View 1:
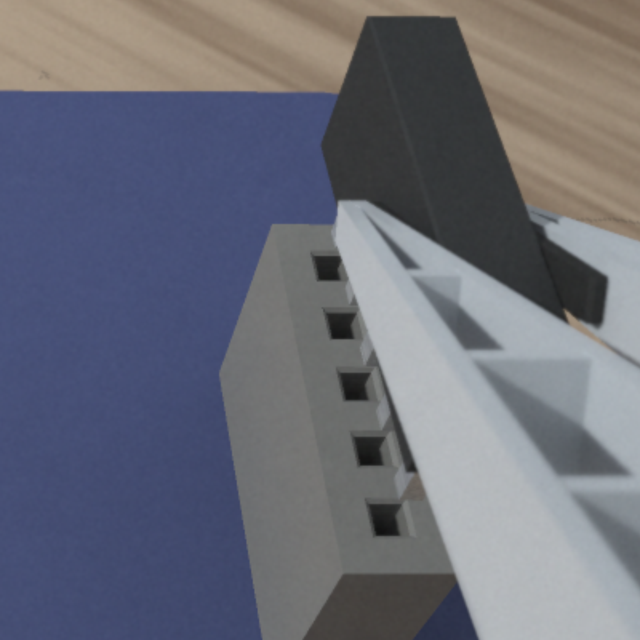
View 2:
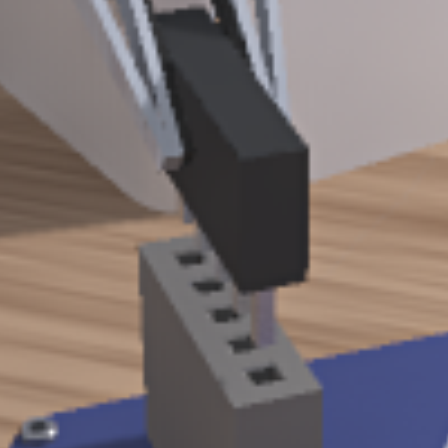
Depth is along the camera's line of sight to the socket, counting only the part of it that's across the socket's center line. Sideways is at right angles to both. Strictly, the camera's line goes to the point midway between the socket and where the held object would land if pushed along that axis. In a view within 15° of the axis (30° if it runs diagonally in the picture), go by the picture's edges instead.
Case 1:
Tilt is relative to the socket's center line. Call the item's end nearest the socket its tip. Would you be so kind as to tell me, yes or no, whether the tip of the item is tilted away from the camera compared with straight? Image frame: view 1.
No
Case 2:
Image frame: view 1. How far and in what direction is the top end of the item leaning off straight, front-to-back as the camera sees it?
2.2° away from the camera
